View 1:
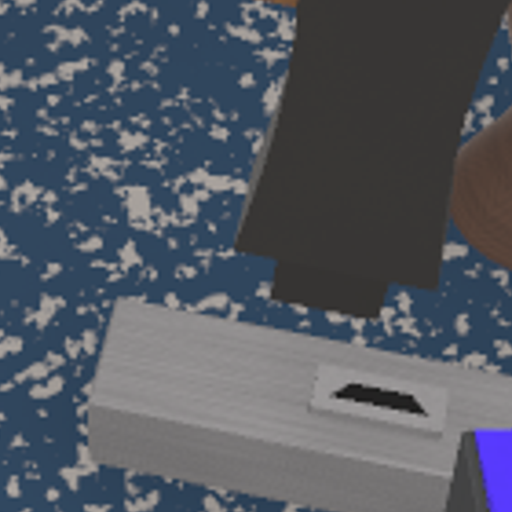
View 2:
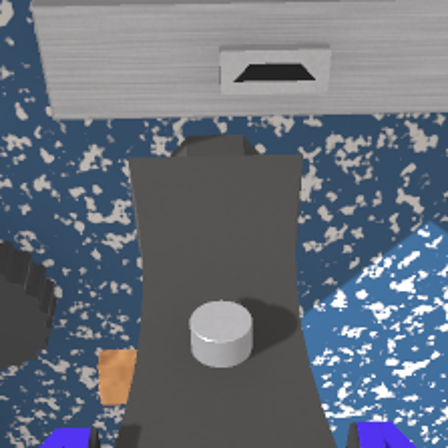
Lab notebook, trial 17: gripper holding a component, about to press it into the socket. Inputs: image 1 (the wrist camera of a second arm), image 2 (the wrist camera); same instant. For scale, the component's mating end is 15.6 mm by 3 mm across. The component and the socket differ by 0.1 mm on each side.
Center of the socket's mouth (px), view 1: (380, 397)
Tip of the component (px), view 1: (325, 302)
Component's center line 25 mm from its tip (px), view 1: (352, 188)
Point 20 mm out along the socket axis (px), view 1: (403, 325)
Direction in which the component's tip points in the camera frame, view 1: [-0.05, 0.42, 0.91]
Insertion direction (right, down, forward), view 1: [-0.04, 0.42, 0.91]
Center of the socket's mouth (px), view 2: (275, 72)
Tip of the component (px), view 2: (214, 143)
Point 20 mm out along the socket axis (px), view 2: (281, 124)
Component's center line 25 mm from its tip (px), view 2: (217, 227)
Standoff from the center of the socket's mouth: 23.5 mm
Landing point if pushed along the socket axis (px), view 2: (213, 80)
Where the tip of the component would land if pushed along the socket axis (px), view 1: (305, 388)
